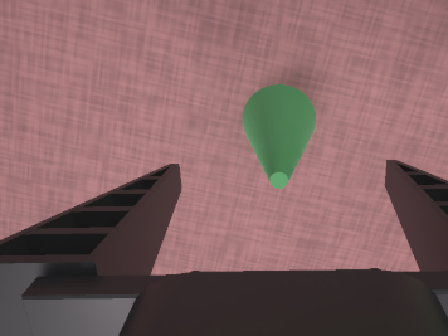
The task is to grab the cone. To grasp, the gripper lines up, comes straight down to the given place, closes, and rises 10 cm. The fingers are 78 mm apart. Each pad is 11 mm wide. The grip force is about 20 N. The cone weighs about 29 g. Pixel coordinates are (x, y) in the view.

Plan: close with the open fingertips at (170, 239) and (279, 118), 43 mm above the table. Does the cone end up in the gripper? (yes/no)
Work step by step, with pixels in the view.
Way in: clear.
The fingers overlap it by 15 mm from their tips.
They only catch its edge, so the first finger pushes it aside.
Answer: no
